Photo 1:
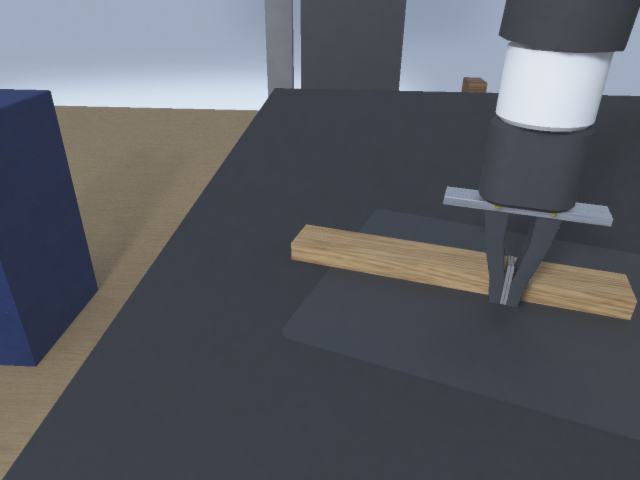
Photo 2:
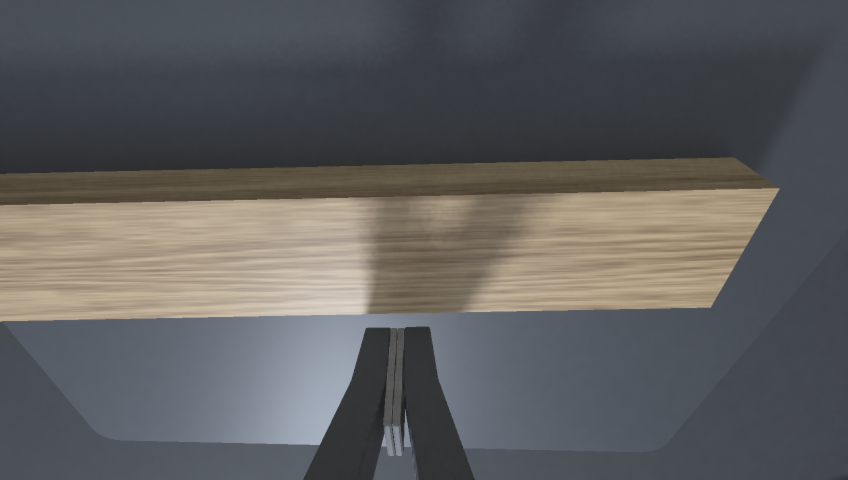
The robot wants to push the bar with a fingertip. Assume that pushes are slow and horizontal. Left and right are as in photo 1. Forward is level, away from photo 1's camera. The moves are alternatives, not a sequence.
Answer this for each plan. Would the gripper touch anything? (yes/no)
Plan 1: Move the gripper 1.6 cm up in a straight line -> no
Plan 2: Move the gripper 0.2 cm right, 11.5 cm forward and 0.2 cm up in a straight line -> yes
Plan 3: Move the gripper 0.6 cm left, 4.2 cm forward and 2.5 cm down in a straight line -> yes
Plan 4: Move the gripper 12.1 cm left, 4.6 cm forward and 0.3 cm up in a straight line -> no
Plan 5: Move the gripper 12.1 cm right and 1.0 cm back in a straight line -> yes
